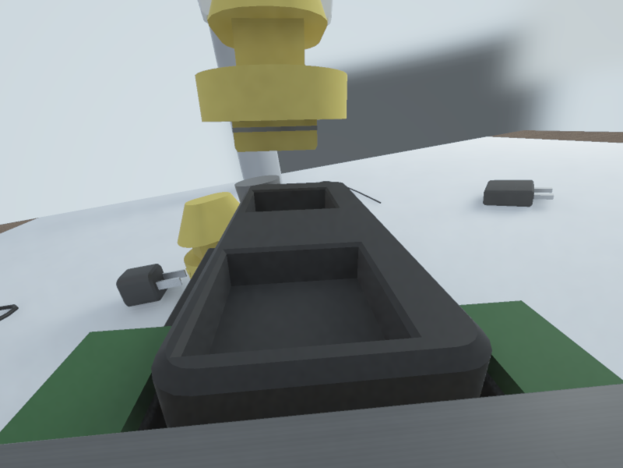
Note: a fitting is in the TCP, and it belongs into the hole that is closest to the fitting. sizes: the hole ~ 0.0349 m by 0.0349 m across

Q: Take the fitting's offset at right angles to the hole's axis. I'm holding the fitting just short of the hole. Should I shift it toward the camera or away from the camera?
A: I should shift it toward the camera.
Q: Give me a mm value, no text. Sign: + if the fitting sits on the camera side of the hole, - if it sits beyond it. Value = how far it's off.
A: -7
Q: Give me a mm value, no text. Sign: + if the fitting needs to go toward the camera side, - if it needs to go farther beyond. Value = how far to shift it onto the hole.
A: 7
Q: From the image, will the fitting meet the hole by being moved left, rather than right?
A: No
